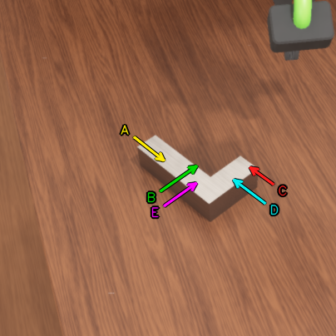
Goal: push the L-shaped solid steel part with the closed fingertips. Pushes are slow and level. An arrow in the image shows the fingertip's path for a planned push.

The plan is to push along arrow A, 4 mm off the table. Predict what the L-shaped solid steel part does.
It slides along with almost no turn.
